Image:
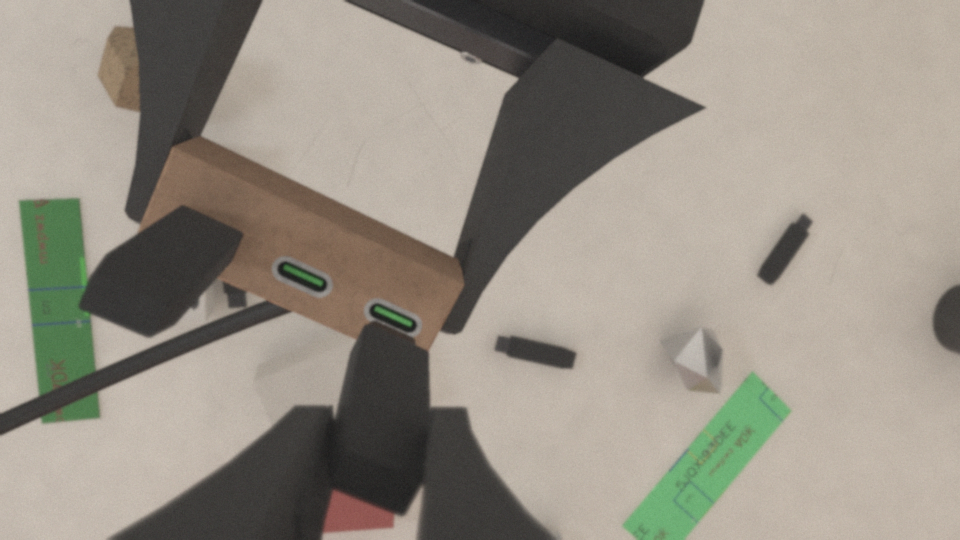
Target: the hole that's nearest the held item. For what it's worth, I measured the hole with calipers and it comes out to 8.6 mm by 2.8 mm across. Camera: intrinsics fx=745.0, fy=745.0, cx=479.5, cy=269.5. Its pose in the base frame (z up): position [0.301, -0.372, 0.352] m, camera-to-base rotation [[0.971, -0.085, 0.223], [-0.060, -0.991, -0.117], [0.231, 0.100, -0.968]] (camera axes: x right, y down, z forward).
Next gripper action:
It's lined up and straight, so push it straight in.
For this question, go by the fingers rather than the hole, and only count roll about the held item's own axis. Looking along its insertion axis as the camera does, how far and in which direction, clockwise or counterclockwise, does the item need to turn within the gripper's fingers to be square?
It needs to turn 27° counterclockwise in the fingers.
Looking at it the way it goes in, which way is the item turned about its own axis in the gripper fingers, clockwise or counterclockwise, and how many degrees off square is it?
27° clockwise
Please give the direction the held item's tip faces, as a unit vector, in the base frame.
[0.16, 0.17, -0.97]
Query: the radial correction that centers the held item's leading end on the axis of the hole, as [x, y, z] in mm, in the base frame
[0.0, -0.1, 0.0]
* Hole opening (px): [393, 318]
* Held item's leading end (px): [391, 335]
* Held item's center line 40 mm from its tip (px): [377, 473]
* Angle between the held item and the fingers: 9°
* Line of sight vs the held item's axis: 21°
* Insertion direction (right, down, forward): [-0.08, -0.28, 0.96]
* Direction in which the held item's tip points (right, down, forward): [-0.08, -0.28, 0.96]
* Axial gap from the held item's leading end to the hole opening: 8.1 mm
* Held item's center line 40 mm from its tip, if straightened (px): [377, 473]
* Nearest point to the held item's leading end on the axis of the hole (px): [391, 335]
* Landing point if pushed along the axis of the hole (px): [393, 317]
